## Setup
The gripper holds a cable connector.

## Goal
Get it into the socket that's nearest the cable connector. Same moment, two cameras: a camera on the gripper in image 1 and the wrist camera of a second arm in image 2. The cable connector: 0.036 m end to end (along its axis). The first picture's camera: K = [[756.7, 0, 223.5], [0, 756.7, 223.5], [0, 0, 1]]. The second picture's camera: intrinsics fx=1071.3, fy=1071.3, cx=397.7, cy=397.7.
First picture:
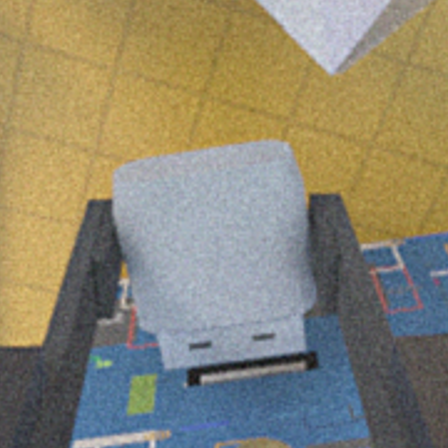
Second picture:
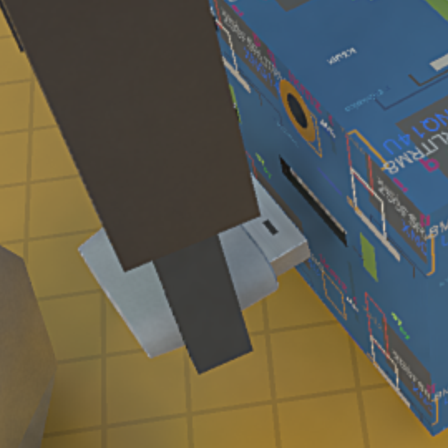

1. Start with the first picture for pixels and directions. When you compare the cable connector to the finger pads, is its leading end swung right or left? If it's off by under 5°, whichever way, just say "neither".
right

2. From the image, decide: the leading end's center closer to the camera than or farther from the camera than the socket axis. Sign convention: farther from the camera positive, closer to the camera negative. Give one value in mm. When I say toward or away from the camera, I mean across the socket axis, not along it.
-5.8

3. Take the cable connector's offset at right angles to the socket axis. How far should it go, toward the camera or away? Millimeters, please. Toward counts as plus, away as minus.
-5.8 mm

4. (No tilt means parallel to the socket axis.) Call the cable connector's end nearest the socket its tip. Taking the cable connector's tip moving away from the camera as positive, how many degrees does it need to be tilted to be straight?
3°

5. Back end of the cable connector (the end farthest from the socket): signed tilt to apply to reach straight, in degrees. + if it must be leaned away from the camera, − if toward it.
-3°

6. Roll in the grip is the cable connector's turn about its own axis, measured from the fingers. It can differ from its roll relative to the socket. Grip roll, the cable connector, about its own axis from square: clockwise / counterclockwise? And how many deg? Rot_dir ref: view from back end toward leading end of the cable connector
0°
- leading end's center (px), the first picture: [235, 352]
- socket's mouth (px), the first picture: [252, 368]
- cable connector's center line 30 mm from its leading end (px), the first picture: [207, 196]
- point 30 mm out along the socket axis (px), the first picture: [228, 229]
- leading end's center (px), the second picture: [276, 207]
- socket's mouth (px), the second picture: [312, 200]
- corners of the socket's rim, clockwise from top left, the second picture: [278, 154], [345, 230], [347, 248], [282, 173]
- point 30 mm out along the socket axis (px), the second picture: [182, 271]
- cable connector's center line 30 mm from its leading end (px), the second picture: [141, 286]
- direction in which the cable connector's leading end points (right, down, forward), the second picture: [0.82, -0.53, 0.22]
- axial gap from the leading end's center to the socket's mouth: 8.8 mm
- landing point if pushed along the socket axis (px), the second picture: [315, 187]
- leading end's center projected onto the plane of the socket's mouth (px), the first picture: [242, 391]

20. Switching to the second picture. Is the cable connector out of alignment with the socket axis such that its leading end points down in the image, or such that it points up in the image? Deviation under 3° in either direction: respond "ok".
ok

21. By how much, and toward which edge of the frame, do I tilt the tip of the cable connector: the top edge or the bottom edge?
2° toward the bottom edge
